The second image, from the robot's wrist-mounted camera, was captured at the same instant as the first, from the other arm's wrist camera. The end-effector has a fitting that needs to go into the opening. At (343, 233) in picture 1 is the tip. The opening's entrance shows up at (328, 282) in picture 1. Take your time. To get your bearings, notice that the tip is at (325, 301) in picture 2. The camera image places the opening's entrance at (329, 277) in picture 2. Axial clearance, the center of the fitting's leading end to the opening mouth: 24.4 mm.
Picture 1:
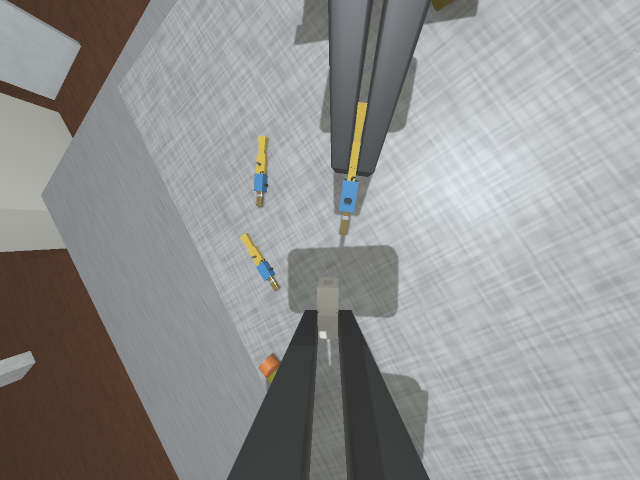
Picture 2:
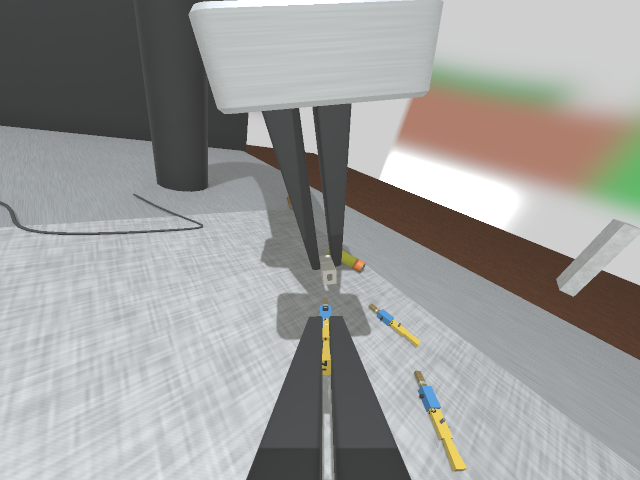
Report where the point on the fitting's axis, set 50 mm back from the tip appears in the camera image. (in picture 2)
(326, 359)

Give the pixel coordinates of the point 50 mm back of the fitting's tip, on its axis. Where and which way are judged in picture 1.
(360, 116)

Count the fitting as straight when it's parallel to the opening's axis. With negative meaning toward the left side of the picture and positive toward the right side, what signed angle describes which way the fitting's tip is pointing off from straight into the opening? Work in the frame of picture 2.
+6°

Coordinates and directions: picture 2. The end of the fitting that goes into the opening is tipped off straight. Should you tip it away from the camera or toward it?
toward

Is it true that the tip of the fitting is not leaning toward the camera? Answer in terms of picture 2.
Yes

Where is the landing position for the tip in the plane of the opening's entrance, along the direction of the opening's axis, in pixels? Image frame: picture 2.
(321, 282)

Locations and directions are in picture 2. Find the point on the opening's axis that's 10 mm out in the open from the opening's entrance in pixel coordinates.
(332, 284)

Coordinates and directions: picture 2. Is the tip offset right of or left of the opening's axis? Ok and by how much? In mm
Left, 7.4 mm

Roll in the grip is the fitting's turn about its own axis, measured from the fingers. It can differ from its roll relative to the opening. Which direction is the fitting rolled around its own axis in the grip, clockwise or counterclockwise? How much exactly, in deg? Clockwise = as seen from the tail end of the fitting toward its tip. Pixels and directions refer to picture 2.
Can't tell exactly from this view: somewhere between 22° clockwise and 19° counterclockwise. I'd look again from closer, or from another side.

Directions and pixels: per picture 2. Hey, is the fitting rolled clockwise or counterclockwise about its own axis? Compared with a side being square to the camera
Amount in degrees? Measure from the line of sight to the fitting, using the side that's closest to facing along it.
Hard to tell from this view: probably between 31° clockwise and 10° counterclockwise. I'd look again from closer, or from another side.

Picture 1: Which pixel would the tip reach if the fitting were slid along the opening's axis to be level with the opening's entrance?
(342, 279)

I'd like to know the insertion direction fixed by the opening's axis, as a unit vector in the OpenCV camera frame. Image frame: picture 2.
[-0.15, -0.34, 0.93]

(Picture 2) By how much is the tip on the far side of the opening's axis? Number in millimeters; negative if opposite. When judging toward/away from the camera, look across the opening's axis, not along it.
+2.0

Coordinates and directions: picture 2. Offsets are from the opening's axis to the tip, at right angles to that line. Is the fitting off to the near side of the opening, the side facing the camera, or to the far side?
far

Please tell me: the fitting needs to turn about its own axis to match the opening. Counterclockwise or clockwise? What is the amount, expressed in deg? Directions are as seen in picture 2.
Can't tell exactly from this view: somewhere between 15° clockwise and 26° counterclockwise. A closer look or another angle would help.

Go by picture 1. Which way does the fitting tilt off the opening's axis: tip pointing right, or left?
Left

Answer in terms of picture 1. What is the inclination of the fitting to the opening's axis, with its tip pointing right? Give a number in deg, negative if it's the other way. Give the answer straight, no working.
-7

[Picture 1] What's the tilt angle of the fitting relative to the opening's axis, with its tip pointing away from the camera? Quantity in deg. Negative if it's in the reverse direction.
+7
